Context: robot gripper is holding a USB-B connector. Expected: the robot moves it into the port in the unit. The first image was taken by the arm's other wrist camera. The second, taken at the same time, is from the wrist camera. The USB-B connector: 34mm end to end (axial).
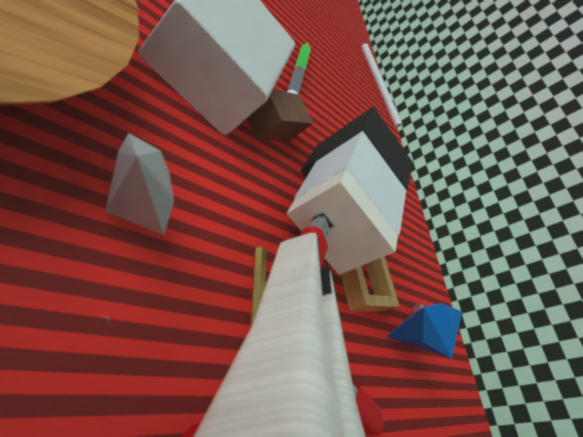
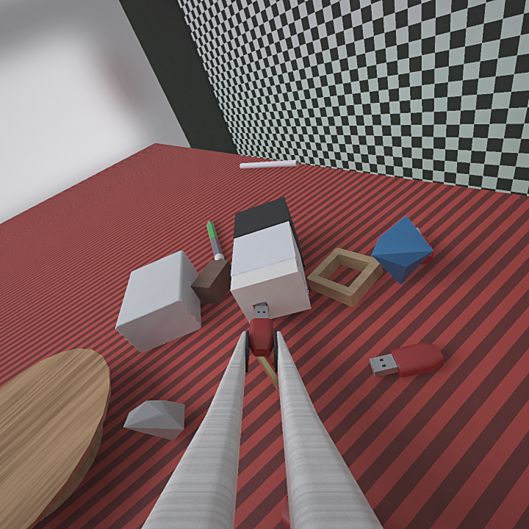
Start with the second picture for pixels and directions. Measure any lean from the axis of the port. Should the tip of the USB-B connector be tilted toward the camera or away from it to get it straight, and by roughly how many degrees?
Toward the camera, 4°

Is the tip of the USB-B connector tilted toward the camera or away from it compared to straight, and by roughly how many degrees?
Away from the camera, 4°

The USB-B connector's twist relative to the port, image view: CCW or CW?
CW
